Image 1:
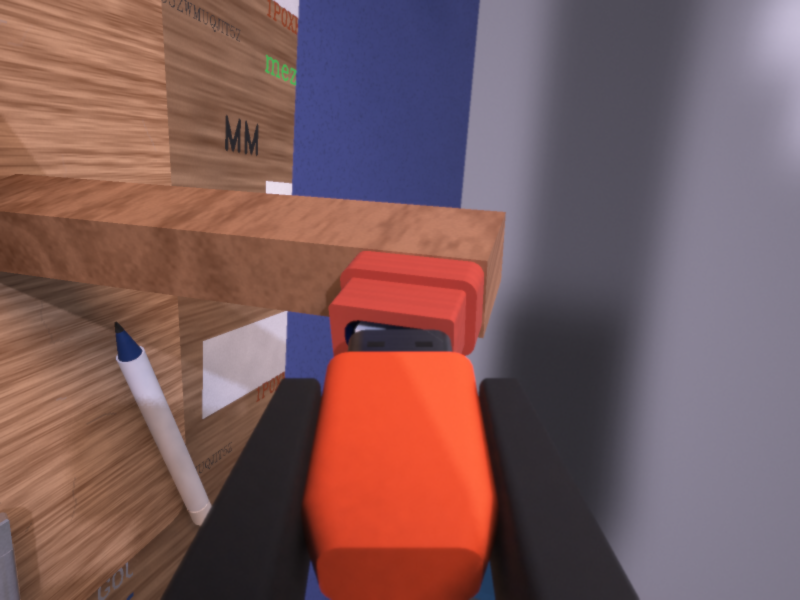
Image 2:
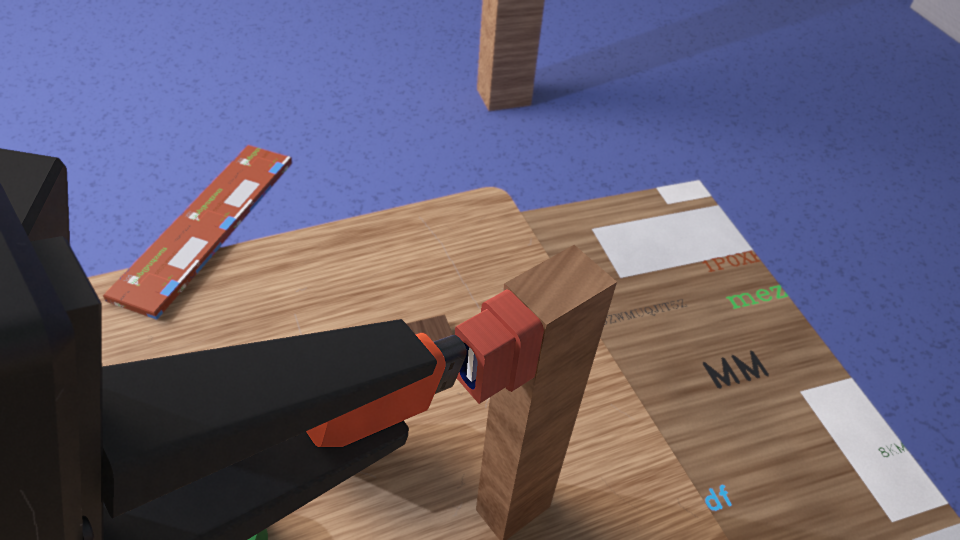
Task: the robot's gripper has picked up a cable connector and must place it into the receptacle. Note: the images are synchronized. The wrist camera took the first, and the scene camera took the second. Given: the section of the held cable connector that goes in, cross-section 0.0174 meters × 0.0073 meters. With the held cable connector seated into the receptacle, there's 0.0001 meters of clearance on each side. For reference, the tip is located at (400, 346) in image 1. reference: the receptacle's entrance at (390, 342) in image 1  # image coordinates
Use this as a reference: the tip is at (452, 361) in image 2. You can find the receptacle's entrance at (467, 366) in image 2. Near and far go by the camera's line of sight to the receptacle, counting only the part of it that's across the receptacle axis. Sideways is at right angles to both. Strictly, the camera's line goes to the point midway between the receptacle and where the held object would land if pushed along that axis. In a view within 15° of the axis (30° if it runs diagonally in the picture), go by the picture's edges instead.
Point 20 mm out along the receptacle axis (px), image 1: (350, 415)
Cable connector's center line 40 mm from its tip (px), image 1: (400, 559)
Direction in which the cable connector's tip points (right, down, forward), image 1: [0.00, -0.50, 0.86]
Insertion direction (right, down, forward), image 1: [0.29, -0.48, 0.83]
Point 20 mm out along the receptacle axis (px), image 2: (407, 403)
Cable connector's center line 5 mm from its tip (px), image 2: (437, 366)
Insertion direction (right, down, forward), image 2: [0.79, -0.42, 0.45]
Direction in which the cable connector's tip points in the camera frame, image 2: [0.73, -0.21, 0.64]
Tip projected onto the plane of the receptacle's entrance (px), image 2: (463, 354)
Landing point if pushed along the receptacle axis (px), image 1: (406, 334)
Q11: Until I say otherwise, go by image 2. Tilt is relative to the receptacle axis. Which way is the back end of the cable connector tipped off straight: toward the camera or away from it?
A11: The back end is tipped toward the camera.
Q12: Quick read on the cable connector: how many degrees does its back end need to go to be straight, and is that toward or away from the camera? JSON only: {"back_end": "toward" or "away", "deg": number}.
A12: {"back_end": "away", "deg": 15}
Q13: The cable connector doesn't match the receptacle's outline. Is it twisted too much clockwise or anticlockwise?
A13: clockwise
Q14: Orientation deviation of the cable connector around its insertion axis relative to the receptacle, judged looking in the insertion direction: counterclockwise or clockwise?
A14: clockwise
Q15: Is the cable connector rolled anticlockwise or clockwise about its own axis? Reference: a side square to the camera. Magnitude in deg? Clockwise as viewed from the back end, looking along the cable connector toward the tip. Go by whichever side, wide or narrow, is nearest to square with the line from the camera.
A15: Anticlockwise, 32 degrees
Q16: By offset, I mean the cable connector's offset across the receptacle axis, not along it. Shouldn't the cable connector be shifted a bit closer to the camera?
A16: No
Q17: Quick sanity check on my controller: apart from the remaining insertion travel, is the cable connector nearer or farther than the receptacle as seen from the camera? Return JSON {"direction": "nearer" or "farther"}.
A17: {"direction": "nearer"}
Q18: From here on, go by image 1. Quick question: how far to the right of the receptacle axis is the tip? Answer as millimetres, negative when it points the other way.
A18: 2
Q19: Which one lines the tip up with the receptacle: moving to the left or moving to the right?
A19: Left
